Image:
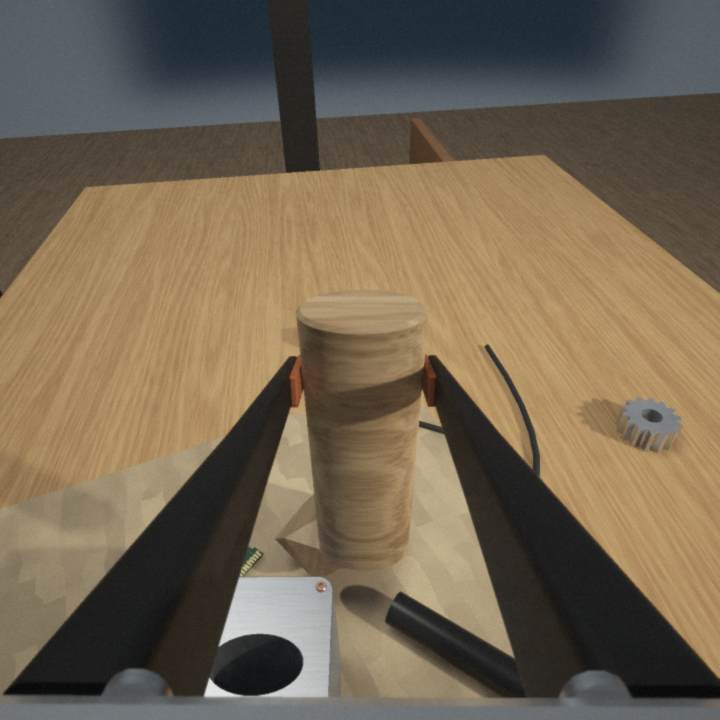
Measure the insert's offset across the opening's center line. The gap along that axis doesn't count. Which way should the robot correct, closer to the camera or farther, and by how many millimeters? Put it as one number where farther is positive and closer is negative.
-24.3 mm

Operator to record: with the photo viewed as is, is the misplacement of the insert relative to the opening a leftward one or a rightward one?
Rightward
